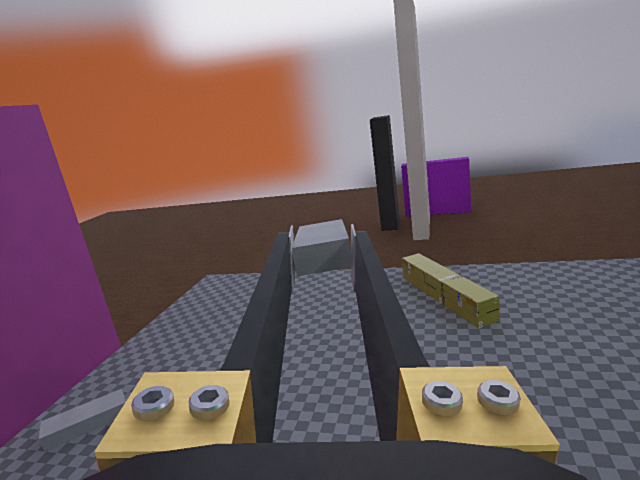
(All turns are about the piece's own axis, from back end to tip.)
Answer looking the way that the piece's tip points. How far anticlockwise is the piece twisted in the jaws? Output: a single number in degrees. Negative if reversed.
9
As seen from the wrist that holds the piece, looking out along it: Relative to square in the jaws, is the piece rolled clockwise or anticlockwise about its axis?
Anticlockwise
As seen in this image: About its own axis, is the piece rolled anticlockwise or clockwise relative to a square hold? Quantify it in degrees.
9 degrees anticlockwise
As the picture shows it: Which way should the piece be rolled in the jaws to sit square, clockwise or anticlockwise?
Clockwise
